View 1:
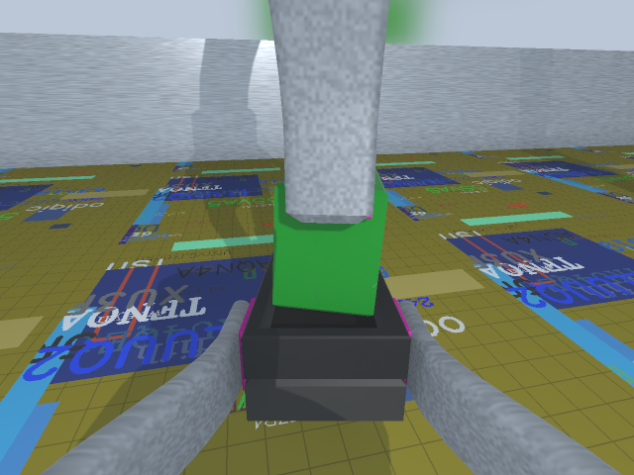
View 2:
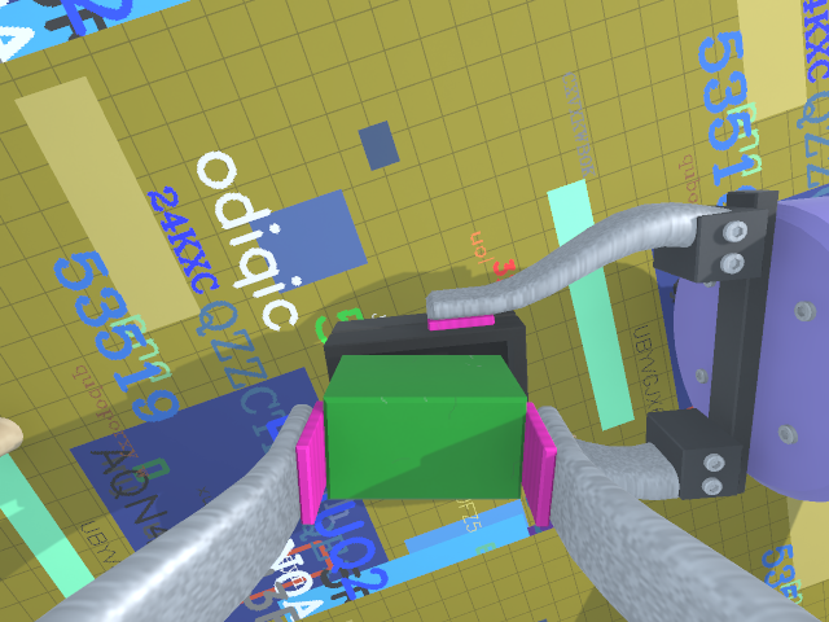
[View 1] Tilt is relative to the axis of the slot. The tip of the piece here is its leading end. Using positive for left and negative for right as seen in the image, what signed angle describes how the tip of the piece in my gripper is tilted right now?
3°

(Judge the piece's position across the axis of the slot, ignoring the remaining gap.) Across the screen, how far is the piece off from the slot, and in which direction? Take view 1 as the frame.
1.5 mm to the right

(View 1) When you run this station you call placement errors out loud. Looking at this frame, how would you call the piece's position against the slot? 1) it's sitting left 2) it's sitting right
2

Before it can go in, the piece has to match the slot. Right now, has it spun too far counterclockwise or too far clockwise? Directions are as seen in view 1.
clockwise

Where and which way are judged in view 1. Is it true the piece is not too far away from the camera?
No
